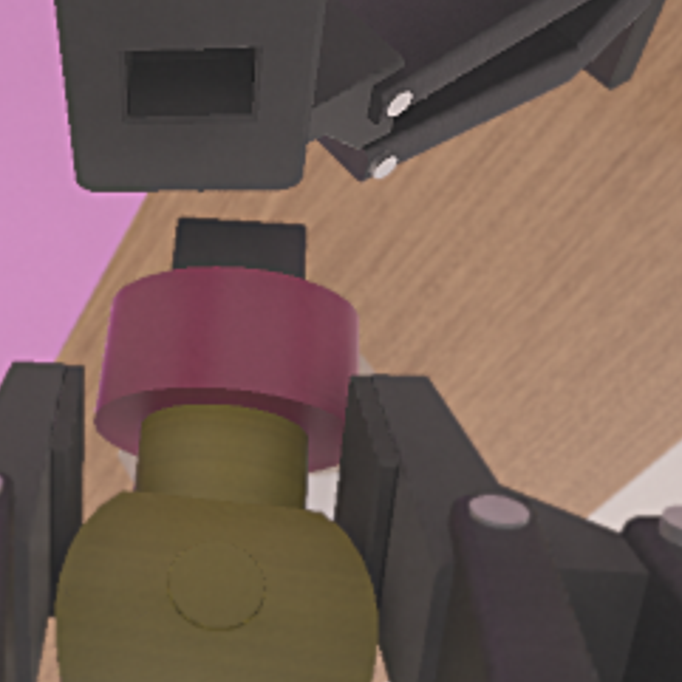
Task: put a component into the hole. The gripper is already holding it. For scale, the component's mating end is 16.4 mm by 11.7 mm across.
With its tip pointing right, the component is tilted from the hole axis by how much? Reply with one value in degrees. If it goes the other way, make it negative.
3

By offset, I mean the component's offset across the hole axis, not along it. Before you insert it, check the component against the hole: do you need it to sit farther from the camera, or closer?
Closer

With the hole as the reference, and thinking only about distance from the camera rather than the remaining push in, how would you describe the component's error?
Further from the camera than the target

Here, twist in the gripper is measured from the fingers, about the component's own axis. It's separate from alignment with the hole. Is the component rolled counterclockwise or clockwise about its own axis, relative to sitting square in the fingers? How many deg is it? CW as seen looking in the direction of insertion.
0 deg

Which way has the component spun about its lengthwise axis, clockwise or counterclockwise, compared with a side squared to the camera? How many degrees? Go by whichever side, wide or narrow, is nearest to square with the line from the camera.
Clockwise, 2 deg

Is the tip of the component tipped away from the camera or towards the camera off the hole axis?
Away

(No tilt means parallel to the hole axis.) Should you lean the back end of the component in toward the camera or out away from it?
away

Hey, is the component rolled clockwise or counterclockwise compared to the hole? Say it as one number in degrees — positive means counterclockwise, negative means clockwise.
-2

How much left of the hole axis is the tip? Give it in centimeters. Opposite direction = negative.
-0.66

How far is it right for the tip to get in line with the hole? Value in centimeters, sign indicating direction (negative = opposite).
-0.66

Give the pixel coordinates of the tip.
[237, 249]

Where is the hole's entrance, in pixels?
[189, 87]

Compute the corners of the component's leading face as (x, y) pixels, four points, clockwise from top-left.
[180, 216], [303, 224], [293, 282], [177, 273]

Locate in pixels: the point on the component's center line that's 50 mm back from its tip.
[212, 587]

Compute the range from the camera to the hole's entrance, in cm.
16.1 cm

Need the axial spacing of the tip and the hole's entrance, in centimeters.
1.73 cm

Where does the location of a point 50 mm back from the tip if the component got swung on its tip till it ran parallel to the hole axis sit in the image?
[238, 609]

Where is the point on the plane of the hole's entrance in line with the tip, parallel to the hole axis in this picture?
[237, 151]

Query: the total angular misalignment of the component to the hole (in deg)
7 deg
